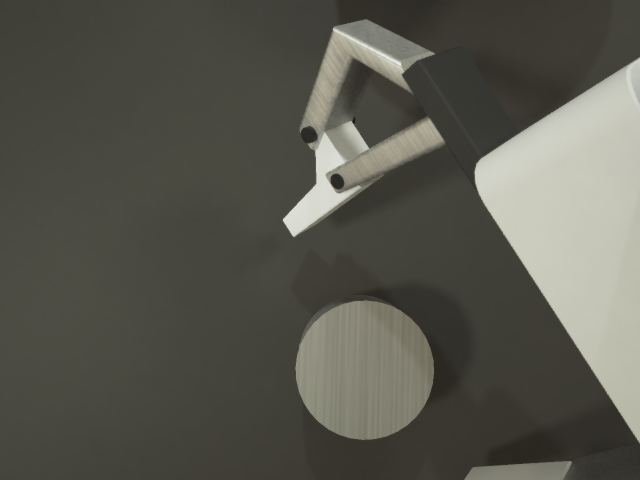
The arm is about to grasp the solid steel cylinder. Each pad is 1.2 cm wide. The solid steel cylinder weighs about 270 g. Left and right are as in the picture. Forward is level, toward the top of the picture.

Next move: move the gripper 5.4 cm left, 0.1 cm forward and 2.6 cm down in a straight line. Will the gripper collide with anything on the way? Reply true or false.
true
